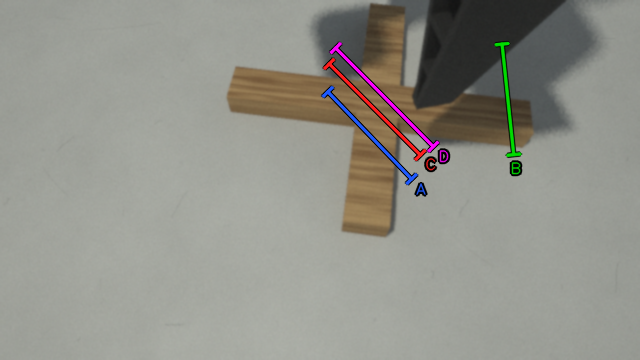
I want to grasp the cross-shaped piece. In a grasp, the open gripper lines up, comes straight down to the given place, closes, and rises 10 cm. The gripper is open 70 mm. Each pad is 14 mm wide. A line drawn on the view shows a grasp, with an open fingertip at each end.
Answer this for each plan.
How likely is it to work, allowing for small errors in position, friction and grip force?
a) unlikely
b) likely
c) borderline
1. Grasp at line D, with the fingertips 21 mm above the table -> a
